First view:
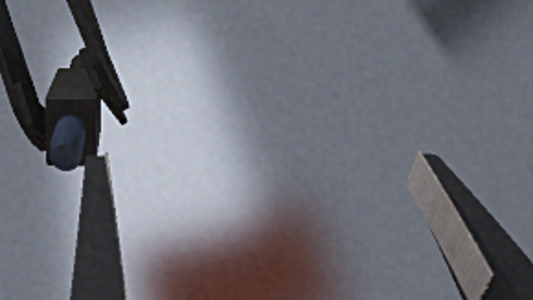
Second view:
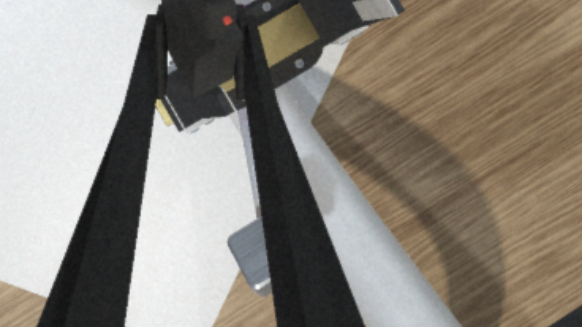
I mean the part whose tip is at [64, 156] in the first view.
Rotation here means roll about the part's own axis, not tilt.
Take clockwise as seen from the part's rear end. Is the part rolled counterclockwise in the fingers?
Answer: yes
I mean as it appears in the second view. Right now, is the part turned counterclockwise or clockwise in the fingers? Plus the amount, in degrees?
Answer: counterclockwise, 28 degrees
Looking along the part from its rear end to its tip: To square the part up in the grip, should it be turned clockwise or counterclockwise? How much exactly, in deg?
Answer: clockwise, 28 degrees
